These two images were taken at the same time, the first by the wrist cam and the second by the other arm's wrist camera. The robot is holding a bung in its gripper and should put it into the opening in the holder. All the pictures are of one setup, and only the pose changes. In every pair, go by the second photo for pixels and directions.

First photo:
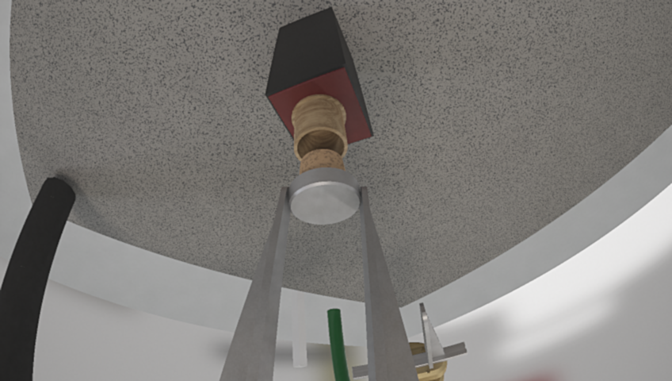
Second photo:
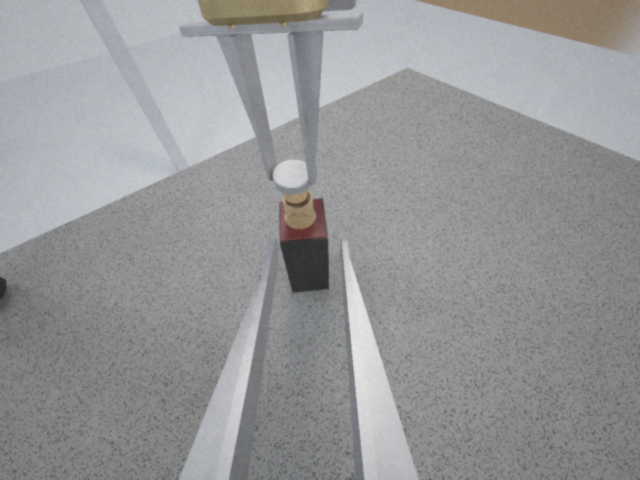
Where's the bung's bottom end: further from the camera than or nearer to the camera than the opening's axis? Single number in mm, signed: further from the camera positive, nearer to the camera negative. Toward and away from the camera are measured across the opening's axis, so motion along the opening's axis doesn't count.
-3.5

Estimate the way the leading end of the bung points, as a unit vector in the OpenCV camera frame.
[0.03, 0.55, 0.84]

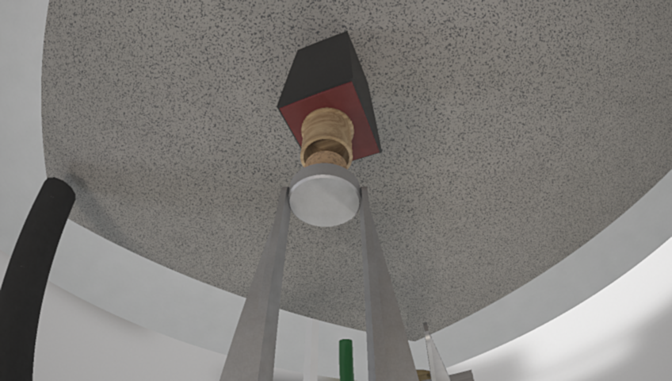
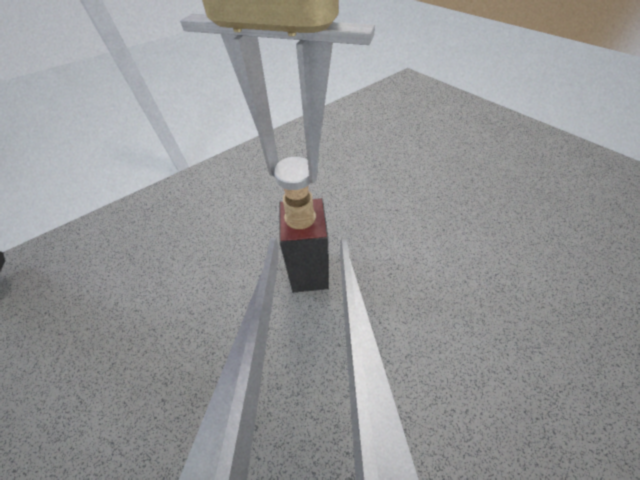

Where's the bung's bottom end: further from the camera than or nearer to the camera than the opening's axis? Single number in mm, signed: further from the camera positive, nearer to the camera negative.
0.0

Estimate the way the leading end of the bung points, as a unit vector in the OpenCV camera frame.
[0.03, 0.59, 0.81]

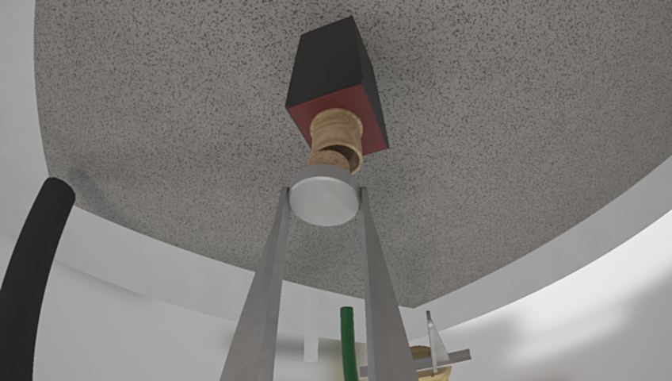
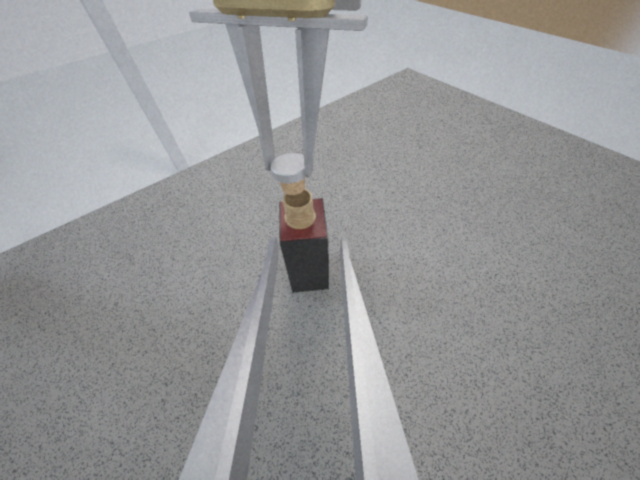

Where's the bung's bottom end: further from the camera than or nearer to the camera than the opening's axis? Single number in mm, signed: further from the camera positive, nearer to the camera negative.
6.5

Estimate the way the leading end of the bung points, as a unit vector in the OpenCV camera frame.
[0.07, 0.66, 0.75]

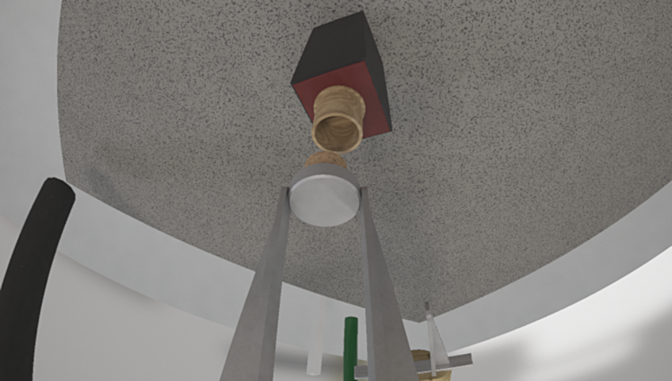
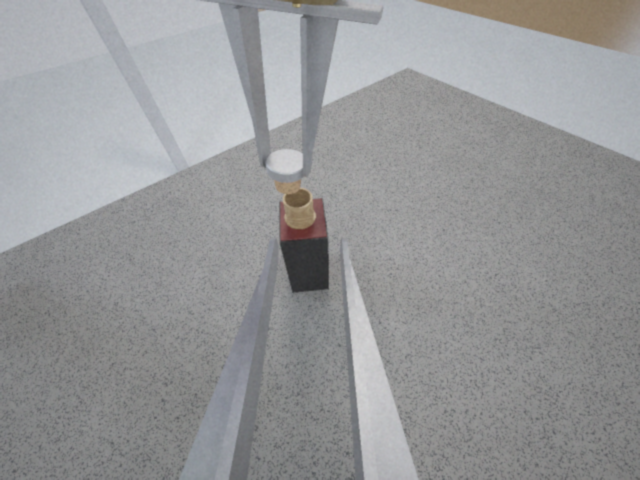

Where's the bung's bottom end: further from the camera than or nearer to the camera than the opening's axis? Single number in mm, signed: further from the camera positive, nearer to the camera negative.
-4.5

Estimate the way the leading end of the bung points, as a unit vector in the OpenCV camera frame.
[-0.05, 0.63, 0.78]
